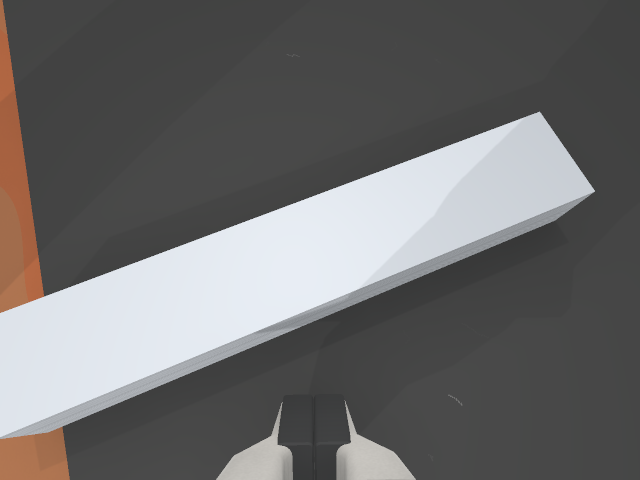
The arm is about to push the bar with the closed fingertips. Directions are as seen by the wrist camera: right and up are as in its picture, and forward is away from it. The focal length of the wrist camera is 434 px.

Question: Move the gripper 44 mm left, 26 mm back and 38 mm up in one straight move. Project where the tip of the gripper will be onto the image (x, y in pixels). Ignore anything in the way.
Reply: (157, 332)

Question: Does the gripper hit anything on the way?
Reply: No

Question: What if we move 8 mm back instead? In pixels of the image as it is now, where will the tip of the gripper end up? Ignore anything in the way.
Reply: (313, 439)
